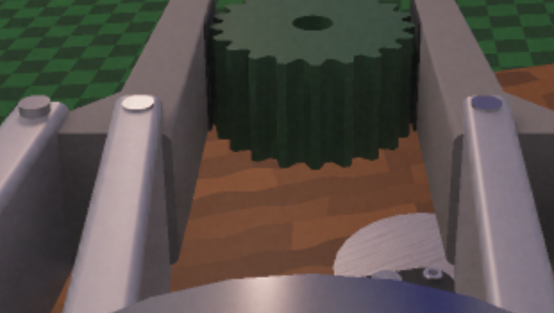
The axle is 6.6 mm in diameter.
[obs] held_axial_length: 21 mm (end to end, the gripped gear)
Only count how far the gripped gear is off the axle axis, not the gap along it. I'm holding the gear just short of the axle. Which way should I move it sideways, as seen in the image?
Right.
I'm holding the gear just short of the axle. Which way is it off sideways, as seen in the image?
Left.
